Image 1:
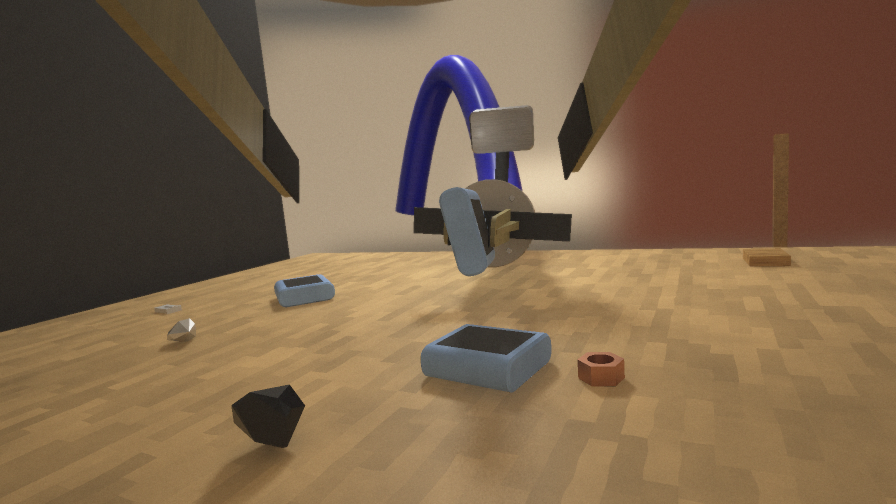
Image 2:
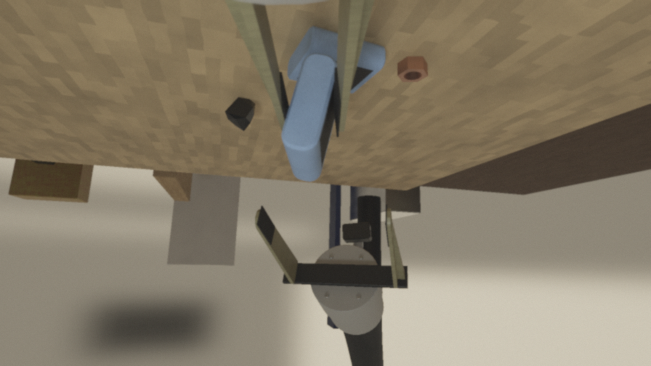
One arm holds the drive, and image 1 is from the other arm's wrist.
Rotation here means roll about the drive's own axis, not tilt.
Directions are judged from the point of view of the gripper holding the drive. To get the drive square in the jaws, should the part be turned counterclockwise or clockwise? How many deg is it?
19 degrees counterclockwise
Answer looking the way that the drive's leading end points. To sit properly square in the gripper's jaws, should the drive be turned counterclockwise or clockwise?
Counterclockwise
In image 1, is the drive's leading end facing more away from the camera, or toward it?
Toward
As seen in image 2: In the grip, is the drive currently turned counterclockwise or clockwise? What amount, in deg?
19 degrees clockwise
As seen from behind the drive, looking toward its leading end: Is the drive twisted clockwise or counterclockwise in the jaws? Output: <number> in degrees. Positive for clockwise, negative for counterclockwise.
19
